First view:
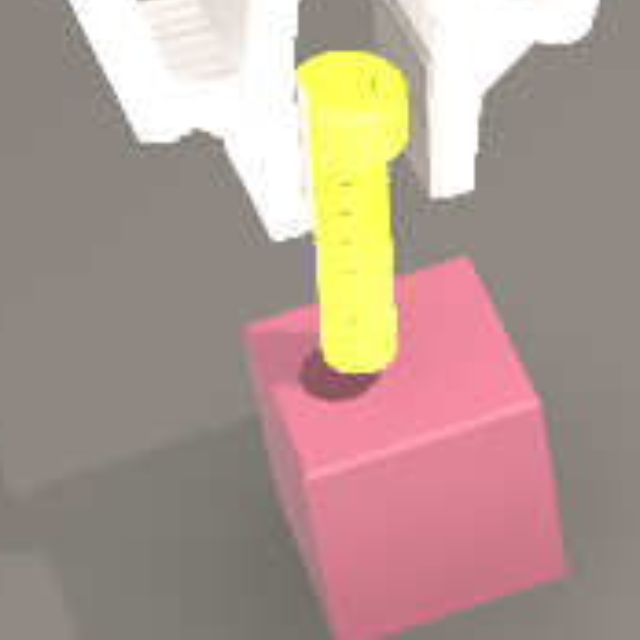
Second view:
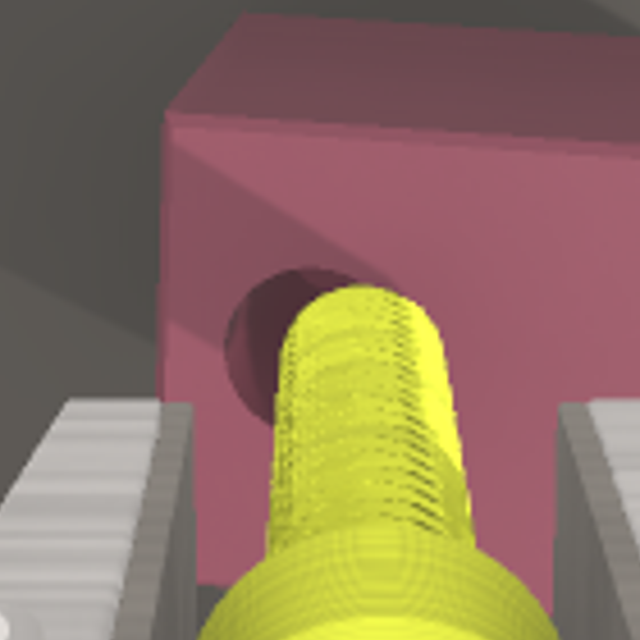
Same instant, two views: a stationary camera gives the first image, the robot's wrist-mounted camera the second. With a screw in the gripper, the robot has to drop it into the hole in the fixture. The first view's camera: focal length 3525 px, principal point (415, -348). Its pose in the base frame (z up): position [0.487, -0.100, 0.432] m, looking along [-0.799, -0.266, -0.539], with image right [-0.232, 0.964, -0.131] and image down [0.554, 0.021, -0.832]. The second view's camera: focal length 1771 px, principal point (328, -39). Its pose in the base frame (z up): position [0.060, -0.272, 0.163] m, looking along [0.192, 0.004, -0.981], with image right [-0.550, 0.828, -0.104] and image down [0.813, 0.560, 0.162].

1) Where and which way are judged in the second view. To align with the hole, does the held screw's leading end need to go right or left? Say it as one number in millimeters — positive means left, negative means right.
4

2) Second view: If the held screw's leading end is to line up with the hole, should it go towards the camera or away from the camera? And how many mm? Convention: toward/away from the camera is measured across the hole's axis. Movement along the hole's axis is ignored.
1 mm away

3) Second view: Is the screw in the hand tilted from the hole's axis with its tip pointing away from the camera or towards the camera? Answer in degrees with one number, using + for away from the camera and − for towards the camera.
2

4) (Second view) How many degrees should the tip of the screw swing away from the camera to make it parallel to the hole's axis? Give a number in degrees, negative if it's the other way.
-2

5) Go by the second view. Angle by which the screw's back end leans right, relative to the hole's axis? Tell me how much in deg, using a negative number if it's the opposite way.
6
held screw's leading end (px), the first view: (359, 350)
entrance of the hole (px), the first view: (340, 371)
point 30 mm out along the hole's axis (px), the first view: (312, 230)
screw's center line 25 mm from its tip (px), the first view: (352, 227)
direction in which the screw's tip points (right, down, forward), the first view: [0.03, 0.86, 0.51]
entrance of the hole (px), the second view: (313, 353)
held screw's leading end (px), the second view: (361, 360)
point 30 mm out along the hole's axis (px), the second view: (253, 553)
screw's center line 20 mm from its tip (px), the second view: (367, 485)
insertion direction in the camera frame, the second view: [0.10, -0.16, 0.98]
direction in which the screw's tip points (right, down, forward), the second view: [0.00, -0.16, 0.99]
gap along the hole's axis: 2 mm
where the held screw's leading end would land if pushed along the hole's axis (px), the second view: (364, 348)
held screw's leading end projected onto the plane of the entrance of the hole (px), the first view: (361, 360)
